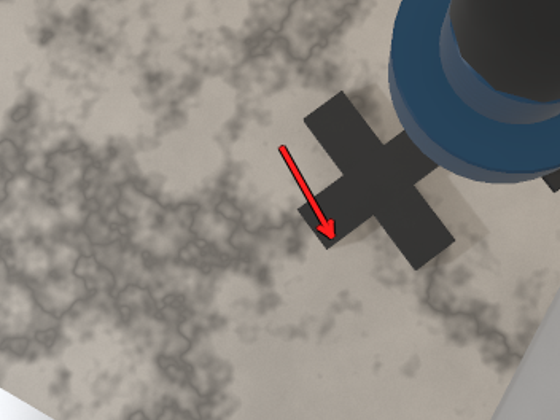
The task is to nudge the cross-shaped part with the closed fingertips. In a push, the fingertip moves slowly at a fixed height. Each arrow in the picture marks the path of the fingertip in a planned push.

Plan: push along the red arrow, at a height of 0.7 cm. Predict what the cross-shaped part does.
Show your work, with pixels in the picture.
The push goes from (282, 148) to (331, 235).
In the picture, it goes mostly down.
The center of mass is at (378, 180).
The push's line passes left of the center of mass.
Pushing down, left of the center of mass, turns it counterclockwise.
Answer: It slides, and turns counterclockwise by about 30° (seen from above).
